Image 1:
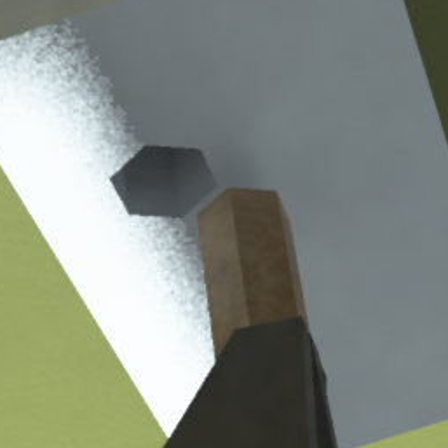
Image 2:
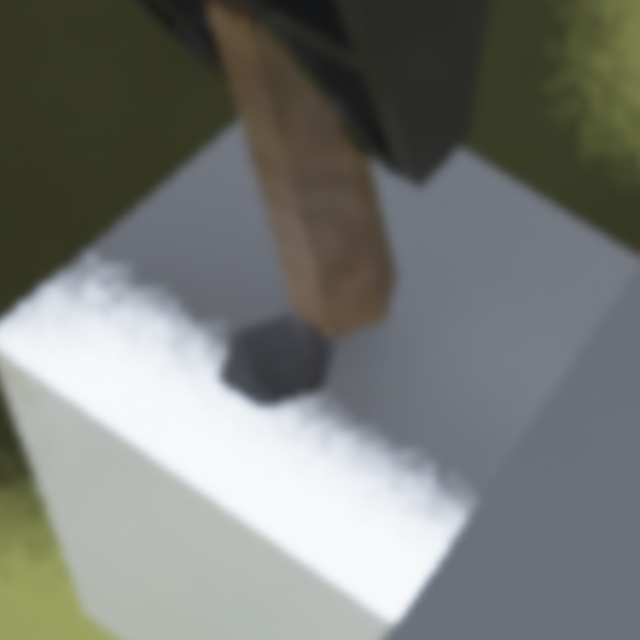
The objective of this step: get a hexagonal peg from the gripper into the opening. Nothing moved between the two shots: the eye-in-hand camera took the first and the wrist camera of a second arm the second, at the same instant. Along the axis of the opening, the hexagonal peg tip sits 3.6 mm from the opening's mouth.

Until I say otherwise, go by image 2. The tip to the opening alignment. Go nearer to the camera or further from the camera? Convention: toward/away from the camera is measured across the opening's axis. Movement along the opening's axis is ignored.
nearer
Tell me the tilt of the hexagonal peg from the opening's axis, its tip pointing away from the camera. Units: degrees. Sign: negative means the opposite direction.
+3
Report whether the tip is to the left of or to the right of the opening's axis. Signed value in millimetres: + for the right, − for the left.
+5.5
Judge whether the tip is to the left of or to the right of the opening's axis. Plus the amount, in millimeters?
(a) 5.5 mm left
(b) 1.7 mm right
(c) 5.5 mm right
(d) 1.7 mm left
c
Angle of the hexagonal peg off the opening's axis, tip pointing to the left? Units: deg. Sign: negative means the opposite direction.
-1
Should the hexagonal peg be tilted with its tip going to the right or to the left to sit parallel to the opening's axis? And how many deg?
left, 1 deg
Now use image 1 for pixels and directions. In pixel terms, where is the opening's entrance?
[164, 182]
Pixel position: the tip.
[243, 214]
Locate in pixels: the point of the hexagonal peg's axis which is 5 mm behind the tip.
[250, 264]
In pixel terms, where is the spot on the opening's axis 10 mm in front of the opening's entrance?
[178, 277]
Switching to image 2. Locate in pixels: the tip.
[347, 297]
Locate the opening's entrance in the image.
[276, 361]
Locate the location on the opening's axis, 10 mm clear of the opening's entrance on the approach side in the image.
[252, 268]
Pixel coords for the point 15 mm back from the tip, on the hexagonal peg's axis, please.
[311, 160]
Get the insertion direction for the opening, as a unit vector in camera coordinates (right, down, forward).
[0.03, 0.66, 0.75]
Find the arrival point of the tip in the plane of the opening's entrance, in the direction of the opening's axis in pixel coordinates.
[354, 330]
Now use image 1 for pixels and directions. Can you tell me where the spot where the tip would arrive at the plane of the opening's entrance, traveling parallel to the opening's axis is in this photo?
[236, 182]
